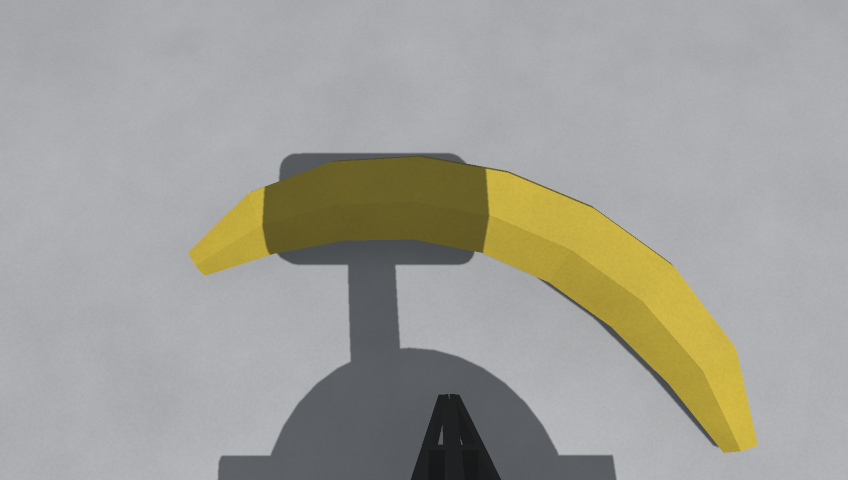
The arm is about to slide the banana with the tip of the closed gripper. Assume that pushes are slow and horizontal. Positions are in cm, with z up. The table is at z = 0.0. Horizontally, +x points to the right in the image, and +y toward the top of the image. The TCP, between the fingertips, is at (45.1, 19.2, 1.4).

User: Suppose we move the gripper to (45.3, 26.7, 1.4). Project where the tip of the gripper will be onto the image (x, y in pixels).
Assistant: (451, 154)

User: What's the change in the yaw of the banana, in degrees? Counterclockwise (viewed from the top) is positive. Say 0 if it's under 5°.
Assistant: -16
